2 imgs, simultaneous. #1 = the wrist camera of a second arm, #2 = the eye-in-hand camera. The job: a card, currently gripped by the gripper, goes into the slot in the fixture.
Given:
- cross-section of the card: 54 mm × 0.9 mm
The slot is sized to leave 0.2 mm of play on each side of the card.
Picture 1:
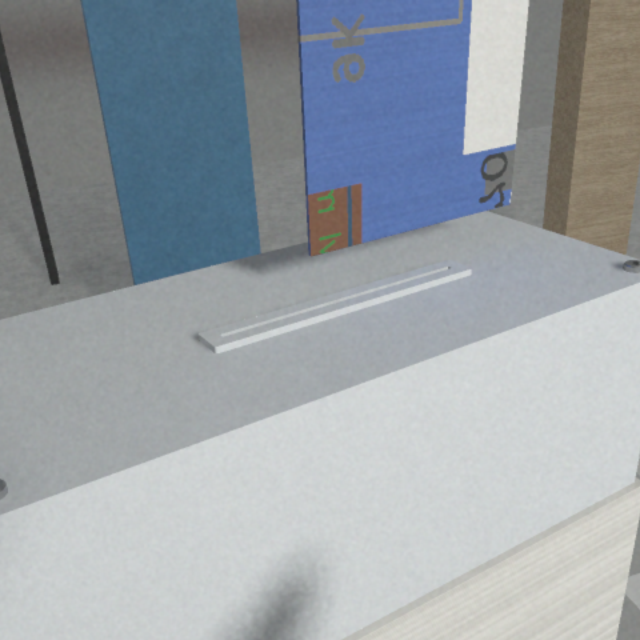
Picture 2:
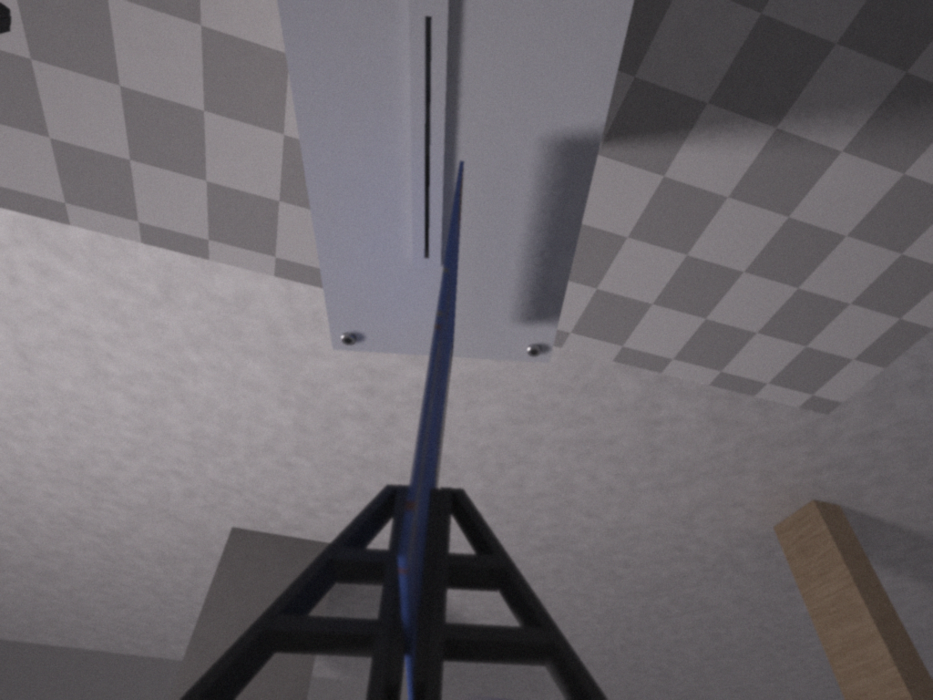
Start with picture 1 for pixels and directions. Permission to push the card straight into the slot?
Not yet. Shift the card 15 mm to the left and 21 mm toward the viewer. Then push it straight in.
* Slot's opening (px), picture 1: (344, 298)
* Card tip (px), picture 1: (416, 228)
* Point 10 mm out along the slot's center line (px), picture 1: (342, 250)
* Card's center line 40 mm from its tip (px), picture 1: (422, 22)
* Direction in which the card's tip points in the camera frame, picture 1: [0.03, 0.85, 0.53]
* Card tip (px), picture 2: (456, 266)
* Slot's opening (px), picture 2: (427, 156)
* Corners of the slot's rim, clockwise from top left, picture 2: (425, 22), (431, 23), (429, 255), (424, 254)
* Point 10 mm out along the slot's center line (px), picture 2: (423, 176)
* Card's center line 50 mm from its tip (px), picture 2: (436, 429)
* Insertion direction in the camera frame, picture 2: [0.03, -0.69, 0.72]
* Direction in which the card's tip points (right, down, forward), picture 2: [0.06, -0.69, 0.72]
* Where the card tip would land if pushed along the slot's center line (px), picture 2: (457, 250)
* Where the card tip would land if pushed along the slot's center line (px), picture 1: (416, 260)
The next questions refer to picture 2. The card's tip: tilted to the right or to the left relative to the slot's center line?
Right
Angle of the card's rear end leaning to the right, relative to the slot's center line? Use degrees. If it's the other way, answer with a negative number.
-2
